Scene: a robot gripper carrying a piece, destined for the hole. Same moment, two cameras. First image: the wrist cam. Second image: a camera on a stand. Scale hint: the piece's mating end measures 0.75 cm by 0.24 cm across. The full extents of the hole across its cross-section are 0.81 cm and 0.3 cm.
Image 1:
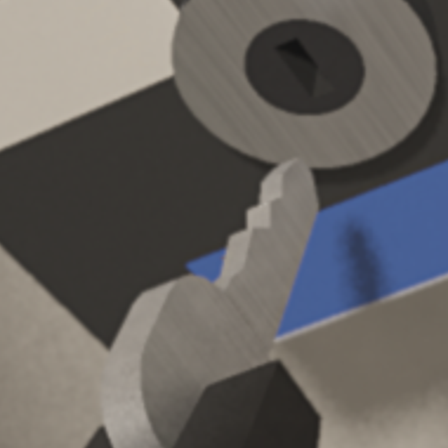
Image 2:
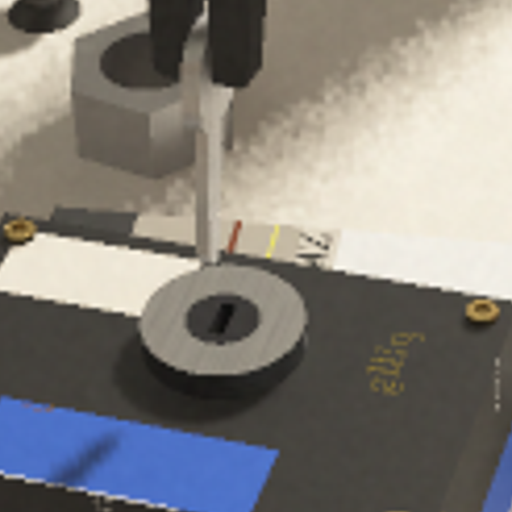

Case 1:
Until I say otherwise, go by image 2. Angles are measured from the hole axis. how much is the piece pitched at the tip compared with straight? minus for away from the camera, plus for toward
+9°
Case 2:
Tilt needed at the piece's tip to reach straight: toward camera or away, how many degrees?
Away, 9°
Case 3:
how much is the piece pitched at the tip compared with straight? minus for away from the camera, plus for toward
+9°
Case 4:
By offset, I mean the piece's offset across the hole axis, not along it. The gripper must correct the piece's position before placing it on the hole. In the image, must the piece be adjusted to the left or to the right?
To the right
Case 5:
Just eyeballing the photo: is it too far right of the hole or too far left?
It's too far left.
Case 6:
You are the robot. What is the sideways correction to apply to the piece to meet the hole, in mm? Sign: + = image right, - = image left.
+1 mm
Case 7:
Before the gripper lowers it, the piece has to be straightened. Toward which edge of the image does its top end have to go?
Left
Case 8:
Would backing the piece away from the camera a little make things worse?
No
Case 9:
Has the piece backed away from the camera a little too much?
No
